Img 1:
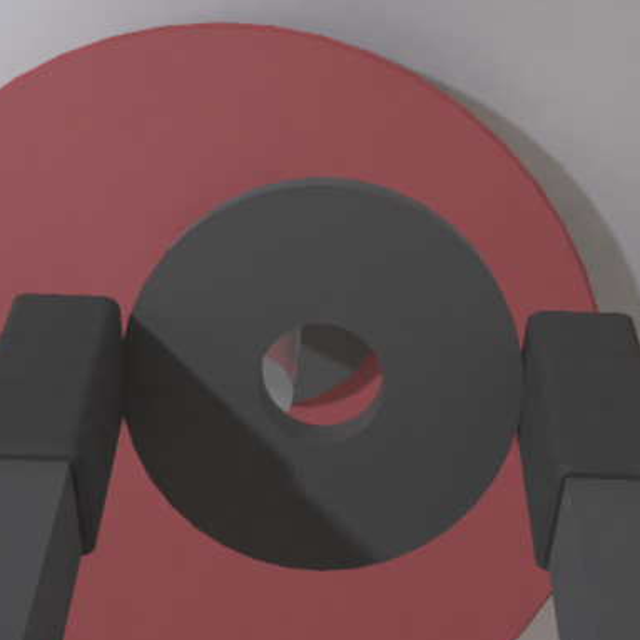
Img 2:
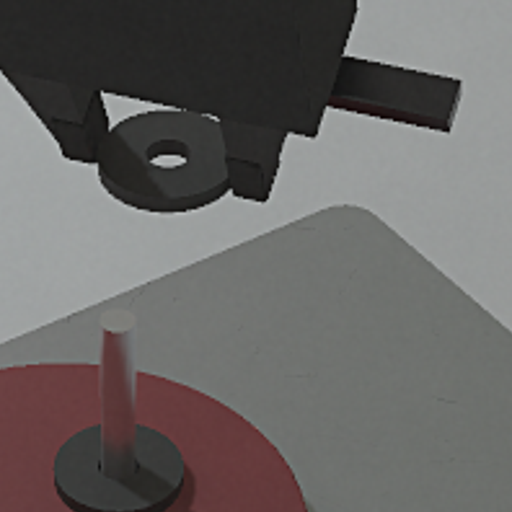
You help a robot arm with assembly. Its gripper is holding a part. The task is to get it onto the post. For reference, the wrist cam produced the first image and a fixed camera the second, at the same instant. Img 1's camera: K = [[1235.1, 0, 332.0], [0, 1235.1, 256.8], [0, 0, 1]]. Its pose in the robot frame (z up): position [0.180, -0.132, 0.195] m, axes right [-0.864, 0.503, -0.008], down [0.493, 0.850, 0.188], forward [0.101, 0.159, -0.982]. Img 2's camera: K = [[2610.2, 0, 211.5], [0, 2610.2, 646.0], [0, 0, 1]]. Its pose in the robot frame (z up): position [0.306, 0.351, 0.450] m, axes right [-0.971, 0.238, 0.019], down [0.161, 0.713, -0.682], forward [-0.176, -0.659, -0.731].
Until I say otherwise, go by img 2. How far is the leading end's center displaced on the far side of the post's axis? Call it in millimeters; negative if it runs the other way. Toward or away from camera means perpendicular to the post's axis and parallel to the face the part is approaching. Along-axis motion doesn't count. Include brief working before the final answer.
Img 2: leading end at (168, 168), post at (117, 320)
Img 1: leading end at (322, 367), post at (255, 392)
Let g be the gap along the axis, d the offset away from img 2's camera, and s the offset to the right in img 2
s ≈ 11.6 mm
In img 2 it looks 33.4 mm out along the axis: 0.77 g + 0.64 d - 0.01 s = 33.4
In img 1 it looks -3.2 mm out along the axis: 0.3 g - 0.82 d - 0.49 s = -3.2
Solving: g = 35.3 mm, d = 9.9 mm
=> 9.9
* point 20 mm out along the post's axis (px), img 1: (240, 454)
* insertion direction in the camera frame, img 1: [0.01, -0.19, 0.98]
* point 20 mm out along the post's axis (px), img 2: (116, 251)
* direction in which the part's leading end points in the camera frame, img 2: [0.01, 0.67, 0.75]
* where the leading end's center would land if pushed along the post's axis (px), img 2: (167, 292)
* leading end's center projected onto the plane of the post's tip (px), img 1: (327, 278)
